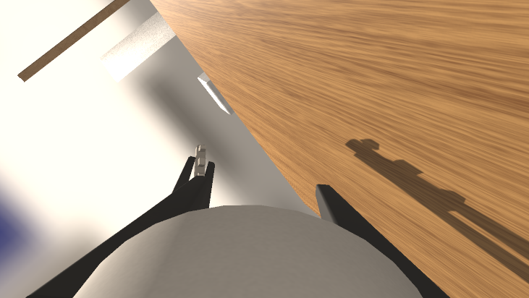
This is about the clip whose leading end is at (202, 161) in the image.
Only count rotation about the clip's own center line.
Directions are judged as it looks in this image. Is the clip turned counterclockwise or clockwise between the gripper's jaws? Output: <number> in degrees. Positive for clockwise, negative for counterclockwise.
-13
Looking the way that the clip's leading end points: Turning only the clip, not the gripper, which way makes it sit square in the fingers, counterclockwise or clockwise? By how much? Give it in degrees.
Counterclockwise, 13 degrees
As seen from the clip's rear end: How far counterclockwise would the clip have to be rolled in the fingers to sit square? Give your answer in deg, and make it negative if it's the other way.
13
